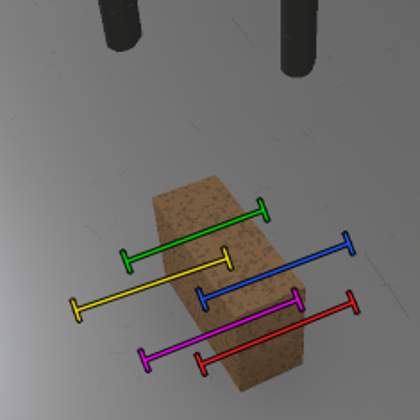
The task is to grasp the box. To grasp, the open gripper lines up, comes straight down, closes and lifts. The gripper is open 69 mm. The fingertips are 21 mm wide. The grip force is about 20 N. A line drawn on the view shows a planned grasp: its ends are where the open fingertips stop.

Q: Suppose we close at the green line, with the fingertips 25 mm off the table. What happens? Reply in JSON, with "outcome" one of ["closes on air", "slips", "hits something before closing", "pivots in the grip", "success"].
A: {"outcome": "success"}
